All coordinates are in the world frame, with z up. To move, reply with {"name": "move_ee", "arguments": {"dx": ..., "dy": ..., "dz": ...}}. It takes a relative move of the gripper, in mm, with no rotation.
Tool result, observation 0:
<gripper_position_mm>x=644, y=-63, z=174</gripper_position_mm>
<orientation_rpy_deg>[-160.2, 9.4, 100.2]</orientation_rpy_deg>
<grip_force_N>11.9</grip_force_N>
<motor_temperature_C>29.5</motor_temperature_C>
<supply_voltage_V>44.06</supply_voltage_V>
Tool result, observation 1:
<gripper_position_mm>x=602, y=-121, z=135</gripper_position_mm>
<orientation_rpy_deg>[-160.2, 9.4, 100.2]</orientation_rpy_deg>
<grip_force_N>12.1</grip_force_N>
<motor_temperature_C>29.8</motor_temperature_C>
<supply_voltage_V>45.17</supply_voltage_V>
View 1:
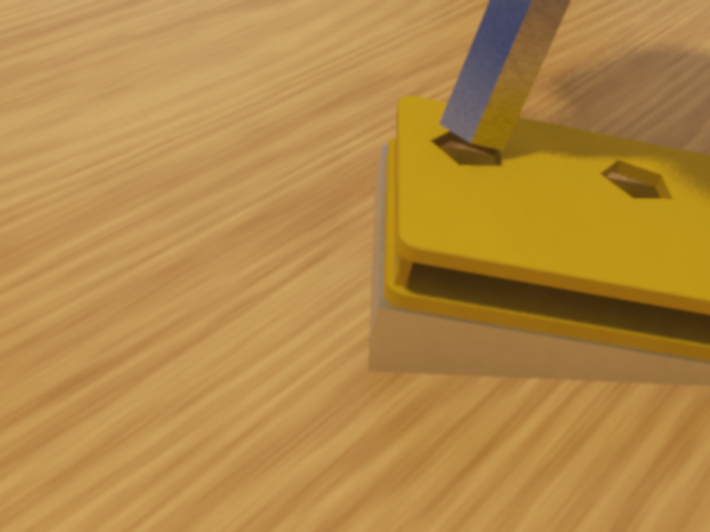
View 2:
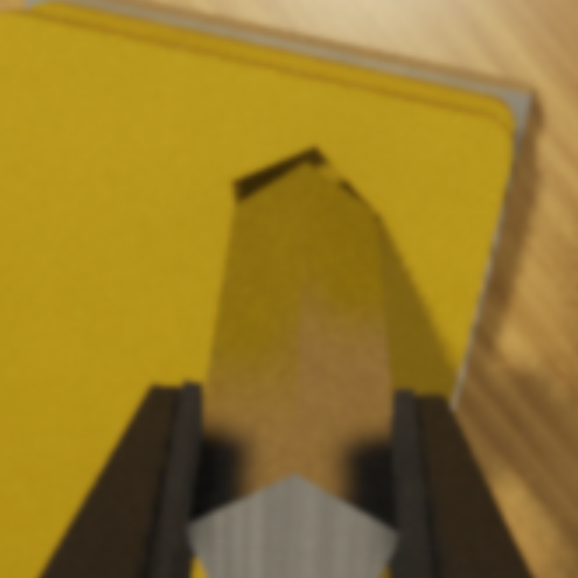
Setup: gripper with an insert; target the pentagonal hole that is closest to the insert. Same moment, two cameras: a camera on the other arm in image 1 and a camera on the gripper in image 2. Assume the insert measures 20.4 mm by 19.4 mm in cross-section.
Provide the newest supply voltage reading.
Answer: 45.17 V

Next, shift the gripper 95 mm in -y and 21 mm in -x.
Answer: {"name": "move_ee", "arguments": {"dx": -21, "dy": -95, "dz": 0}}

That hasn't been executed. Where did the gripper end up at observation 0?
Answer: x=644, y=-63, z=174
